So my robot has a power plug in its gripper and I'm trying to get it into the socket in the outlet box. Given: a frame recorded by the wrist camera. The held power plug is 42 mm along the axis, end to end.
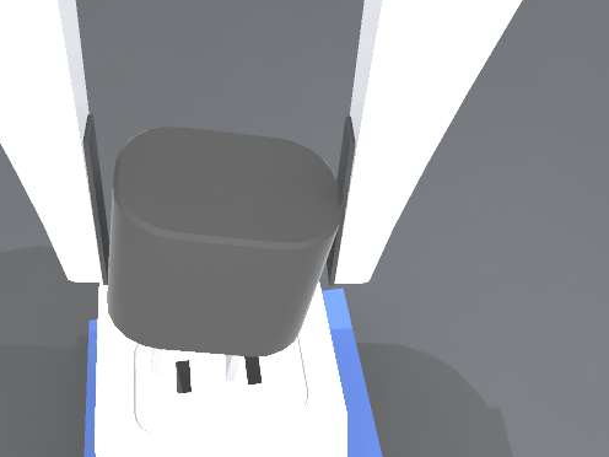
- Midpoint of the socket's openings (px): (218,372)
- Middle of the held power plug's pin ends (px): (192,363)
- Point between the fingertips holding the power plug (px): (218,272)
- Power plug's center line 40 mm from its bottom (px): (227,195)
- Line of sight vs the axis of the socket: 37.9°
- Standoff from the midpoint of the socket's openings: 8.4 mm
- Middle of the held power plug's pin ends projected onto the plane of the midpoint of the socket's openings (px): (199,392)
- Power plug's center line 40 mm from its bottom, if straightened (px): (153,181)
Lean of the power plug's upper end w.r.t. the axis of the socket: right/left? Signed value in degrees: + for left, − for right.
-13.4
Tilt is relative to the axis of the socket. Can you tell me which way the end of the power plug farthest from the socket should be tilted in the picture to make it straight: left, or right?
Left
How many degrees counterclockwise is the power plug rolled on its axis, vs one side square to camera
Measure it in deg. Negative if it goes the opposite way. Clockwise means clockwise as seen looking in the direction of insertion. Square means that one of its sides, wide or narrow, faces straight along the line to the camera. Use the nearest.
8.2
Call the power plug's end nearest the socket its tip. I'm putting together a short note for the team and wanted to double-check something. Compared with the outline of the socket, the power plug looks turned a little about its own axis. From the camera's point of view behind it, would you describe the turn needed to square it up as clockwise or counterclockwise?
Counterclockwise
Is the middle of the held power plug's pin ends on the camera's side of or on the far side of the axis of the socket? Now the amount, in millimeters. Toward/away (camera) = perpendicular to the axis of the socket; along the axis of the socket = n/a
Camera's side, 3.7 mm
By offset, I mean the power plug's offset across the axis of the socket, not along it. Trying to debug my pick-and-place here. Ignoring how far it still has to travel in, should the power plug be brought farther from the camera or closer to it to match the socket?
Farther
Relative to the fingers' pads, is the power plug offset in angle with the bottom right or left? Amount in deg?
Left, 7.8°
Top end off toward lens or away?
toward
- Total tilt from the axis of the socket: 14.6°
